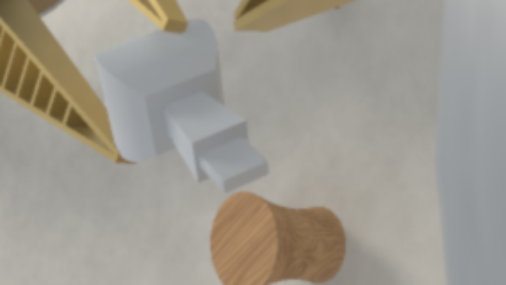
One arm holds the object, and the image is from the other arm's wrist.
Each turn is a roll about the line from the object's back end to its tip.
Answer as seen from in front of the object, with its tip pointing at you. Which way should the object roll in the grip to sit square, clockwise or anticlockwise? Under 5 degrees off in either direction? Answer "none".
clockwise

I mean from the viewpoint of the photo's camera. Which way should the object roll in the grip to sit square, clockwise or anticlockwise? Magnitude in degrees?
clockwise, 31 degrees

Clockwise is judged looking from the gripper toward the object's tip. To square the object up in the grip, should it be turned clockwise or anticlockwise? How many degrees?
anticlockwise, 31 degrees

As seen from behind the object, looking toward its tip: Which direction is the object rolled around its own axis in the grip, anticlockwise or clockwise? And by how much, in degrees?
clockwise, 31 degrees
